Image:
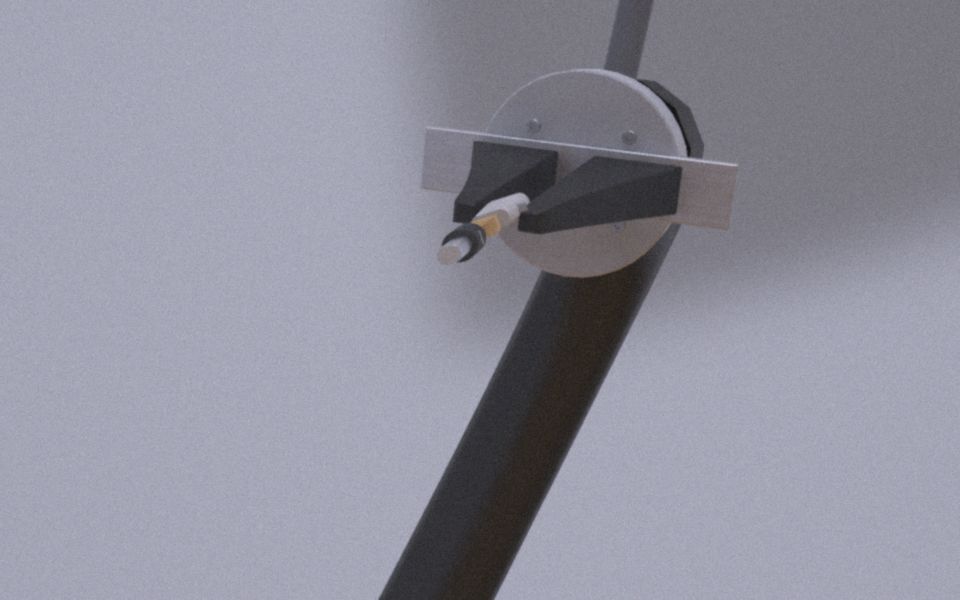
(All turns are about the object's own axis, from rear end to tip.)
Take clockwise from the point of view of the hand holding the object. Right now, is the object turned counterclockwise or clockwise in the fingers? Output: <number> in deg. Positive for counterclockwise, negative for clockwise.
-24

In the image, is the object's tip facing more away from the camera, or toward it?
Toward
